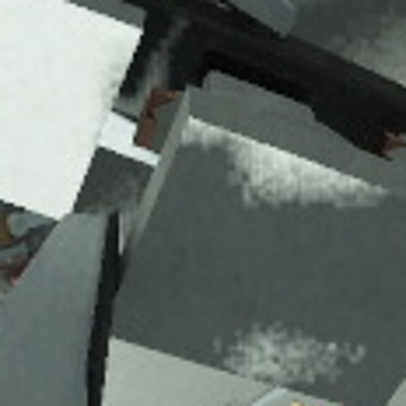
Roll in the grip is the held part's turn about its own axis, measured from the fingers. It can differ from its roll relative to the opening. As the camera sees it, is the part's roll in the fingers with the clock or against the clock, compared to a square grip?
with the clock
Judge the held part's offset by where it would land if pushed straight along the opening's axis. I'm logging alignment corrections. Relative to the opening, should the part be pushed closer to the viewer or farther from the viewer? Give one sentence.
It should be pushed closer to the viewer.
